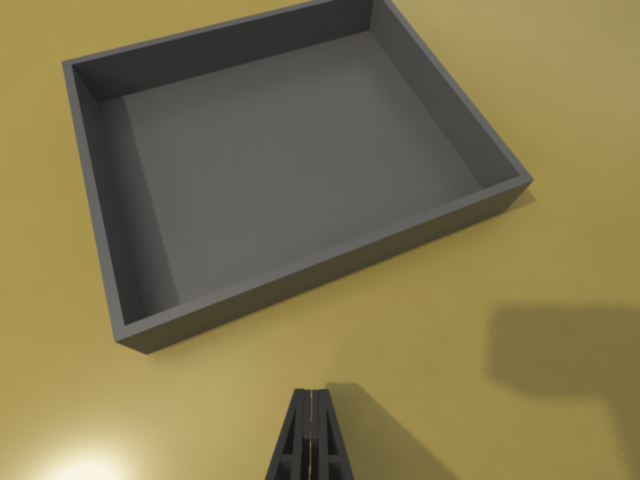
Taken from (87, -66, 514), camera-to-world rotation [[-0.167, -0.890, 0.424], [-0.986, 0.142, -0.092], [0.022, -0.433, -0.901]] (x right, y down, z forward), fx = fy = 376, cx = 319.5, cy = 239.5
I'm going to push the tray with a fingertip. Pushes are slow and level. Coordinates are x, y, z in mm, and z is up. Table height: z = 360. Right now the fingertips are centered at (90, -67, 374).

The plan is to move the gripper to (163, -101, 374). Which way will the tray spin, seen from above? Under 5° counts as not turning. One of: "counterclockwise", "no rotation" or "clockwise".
counterclockwise
